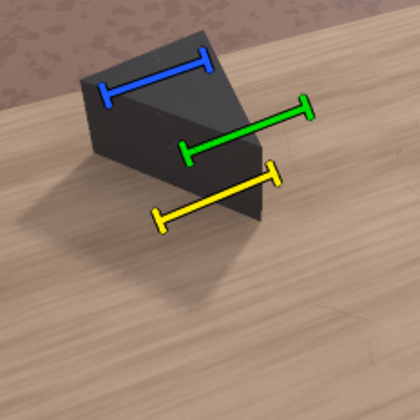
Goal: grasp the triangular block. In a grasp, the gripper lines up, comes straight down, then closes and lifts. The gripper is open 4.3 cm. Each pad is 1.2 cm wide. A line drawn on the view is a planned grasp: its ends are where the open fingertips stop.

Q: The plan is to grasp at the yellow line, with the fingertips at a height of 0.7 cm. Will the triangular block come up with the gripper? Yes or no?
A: Yes
